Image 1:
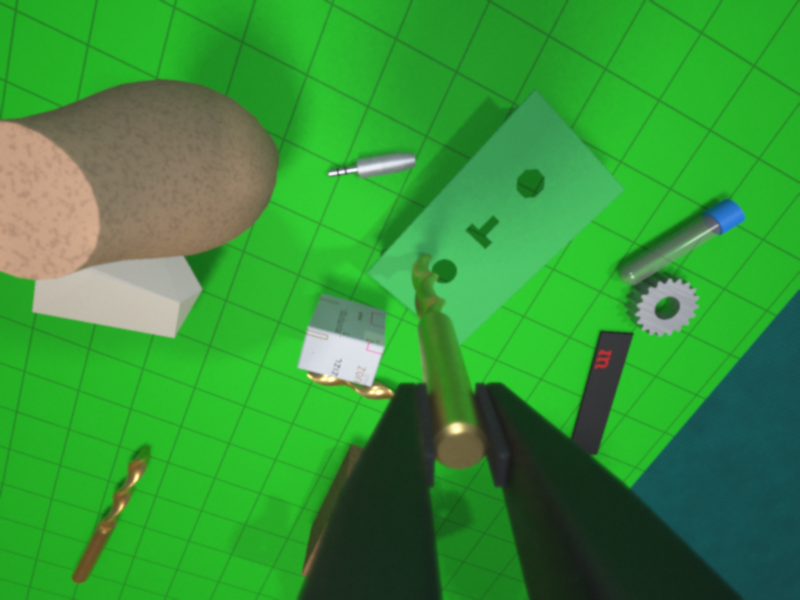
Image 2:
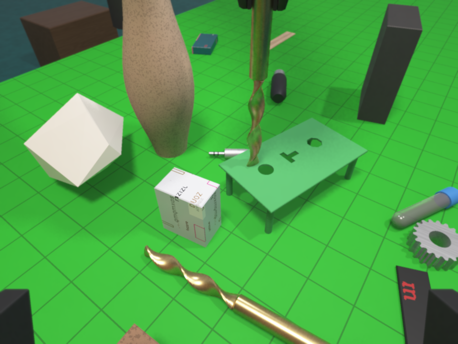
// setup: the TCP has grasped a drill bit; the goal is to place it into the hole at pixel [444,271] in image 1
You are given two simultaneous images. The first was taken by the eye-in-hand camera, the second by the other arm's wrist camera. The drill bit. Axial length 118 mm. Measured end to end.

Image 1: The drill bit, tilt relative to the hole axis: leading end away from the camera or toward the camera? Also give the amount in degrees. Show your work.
If it were straight, the drill bit would be seen about 17° from end-on
It's seen about 17° from end-on
Its tail end leans 17 - 17 = 0°
Answer: 0°
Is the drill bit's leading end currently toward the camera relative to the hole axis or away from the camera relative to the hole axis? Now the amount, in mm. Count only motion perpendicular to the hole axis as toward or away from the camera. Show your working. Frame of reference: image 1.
Image 1: leading end at (421, 262), hole at (444, 271)
Image 2: leading end at (252, 163), hole at (265, 169)
Let g be the gap along the axis, d the offset away from image 1's camera, and s the offset to the right in image 1
s ≈ -8.2 mm
In image 1 it looks -6.8 mm out along the axis: 0.32 g + 0.94 d + 0.06 s = -6.8
In image 2 it looks 3.1 mm out along the axis: 0.74 g - 0.65 d + 0.17 s = 3.1
Solving: g = 0.1 mm, d = -6.8 mm
Answer: Toward, 6.8 mm
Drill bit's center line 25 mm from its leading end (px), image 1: (425, 281)
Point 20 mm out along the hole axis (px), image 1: (449, 287)
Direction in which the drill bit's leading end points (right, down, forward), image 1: [-0.01, -0.37, 0.93]
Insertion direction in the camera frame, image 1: [-0.01, -0.37, 0.93]
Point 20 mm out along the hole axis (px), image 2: (268, 146)
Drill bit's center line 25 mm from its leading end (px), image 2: (254, 135)
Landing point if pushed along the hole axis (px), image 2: (252, 163)
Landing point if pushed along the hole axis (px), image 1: (421, 262)
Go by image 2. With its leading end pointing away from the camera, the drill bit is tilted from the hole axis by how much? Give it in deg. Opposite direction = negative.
0
